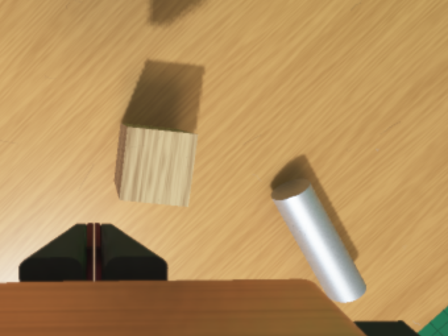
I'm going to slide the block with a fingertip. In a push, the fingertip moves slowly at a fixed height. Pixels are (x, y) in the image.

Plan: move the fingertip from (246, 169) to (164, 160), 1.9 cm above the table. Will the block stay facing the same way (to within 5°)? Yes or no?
Yes
